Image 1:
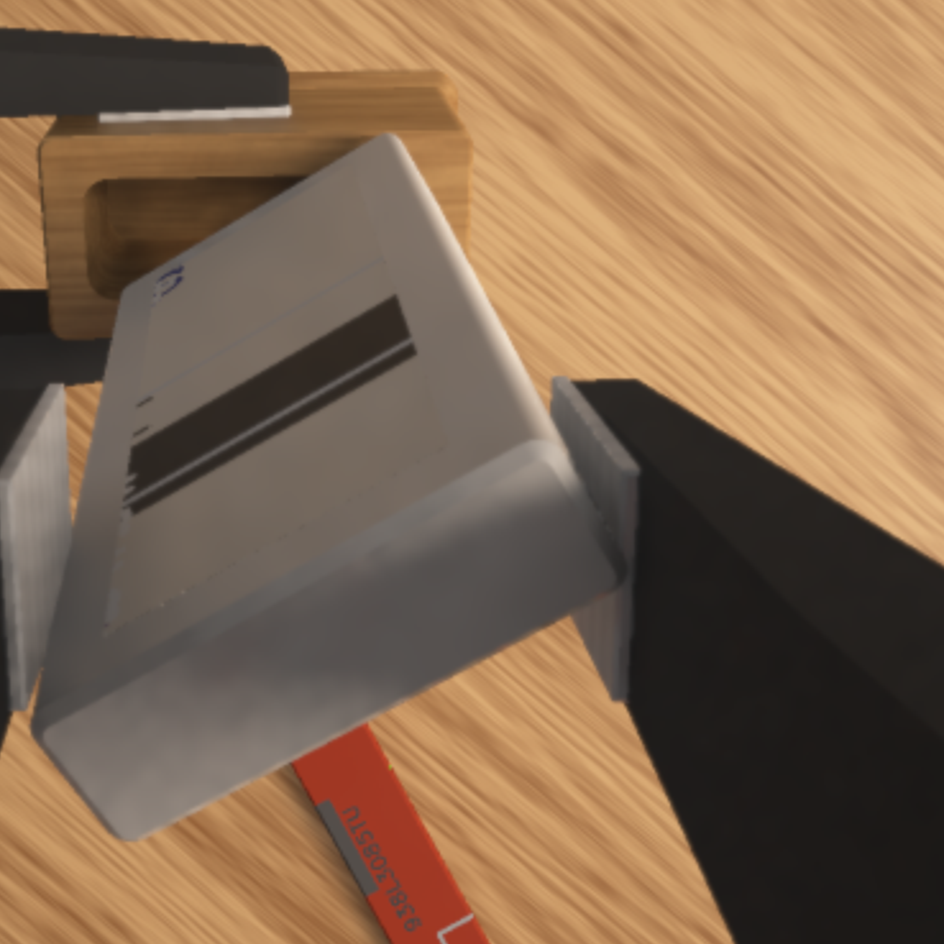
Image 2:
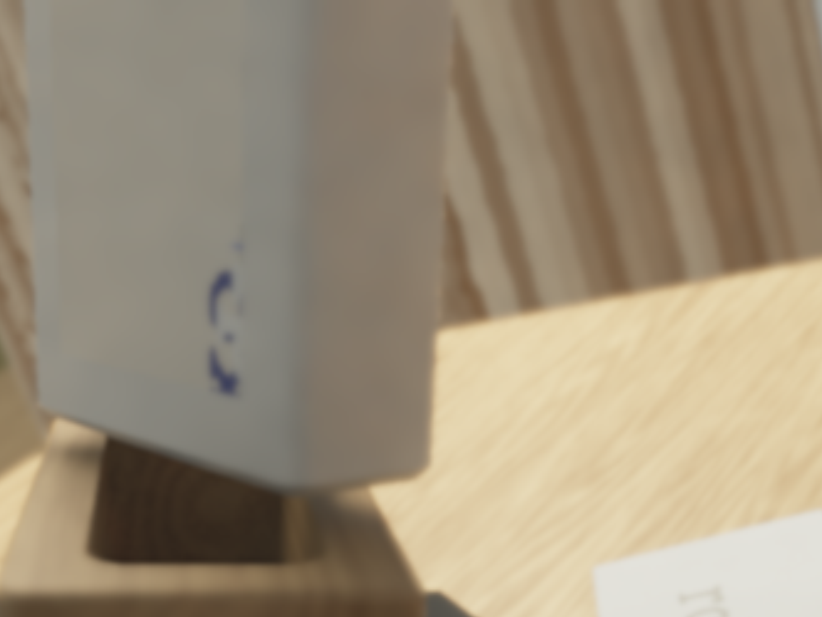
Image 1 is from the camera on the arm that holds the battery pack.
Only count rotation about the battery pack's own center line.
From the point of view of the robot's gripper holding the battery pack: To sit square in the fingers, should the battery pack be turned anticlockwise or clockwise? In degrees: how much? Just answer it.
30° clockwise
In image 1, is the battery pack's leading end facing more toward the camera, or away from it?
Away
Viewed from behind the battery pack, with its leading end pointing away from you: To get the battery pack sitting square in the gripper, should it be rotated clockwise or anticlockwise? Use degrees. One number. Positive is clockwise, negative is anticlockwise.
30
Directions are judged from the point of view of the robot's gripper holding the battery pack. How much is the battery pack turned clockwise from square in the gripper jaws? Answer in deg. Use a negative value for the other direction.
-30
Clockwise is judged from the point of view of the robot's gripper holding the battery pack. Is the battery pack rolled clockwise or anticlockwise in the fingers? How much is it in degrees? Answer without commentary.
30° anticlockwise
